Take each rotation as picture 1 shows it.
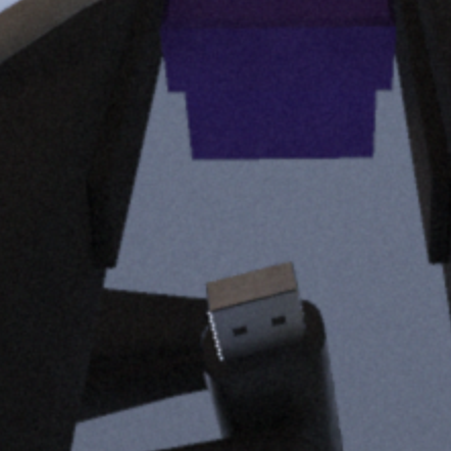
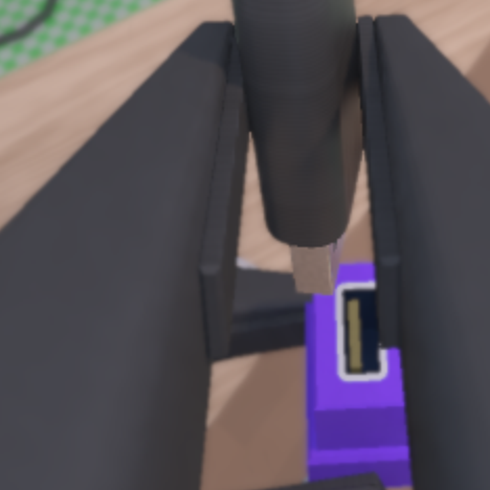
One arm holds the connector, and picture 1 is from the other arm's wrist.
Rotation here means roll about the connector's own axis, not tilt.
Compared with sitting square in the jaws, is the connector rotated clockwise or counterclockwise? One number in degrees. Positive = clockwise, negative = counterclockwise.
-12

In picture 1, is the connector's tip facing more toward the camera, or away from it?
toward

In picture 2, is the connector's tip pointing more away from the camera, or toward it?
away

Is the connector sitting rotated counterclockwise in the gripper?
yes
